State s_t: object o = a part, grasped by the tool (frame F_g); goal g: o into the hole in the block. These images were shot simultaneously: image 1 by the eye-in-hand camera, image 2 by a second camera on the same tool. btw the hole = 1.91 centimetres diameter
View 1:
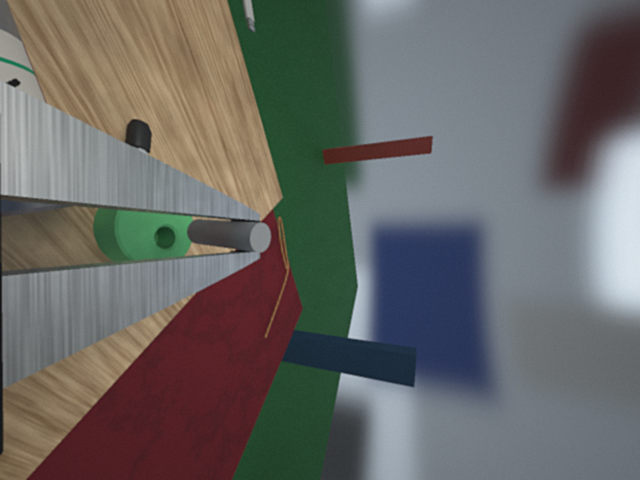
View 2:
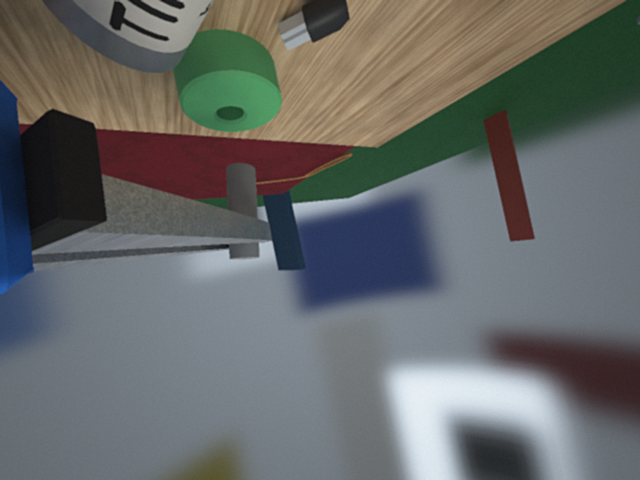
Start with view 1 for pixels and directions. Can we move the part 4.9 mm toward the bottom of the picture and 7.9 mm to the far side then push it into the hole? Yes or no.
No. Tilt the part's rear end 4° toward the top of the picture and 9° to the far side, pivoting on its tip. Then make that move, and slide it straight in.
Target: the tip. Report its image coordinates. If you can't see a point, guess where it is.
[199, 231]
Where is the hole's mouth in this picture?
[167, 237]
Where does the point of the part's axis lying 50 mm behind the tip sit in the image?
[248, 236]
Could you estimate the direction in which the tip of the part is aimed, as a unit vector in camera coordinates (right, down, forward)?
[-0.88, -0.08, 0.47]
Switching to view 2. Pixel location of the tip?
[241, 169]
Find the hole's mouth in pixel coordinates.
[231, 115]
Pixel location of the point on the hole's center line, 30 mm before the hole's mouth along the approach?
[239, 156]
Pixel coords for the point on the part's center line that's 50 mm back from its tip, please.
[244, 241]
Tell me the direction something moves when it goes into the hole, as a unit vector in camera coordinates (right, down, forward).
[-0.21, -0.98, 0.01]
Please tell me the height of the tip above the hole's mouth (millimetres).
42.8 mm
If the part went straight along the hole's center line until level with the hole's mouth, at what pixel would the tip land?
[228, 108]
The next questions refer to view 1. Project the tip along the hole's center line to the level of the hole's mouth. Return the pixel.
[158, 231]
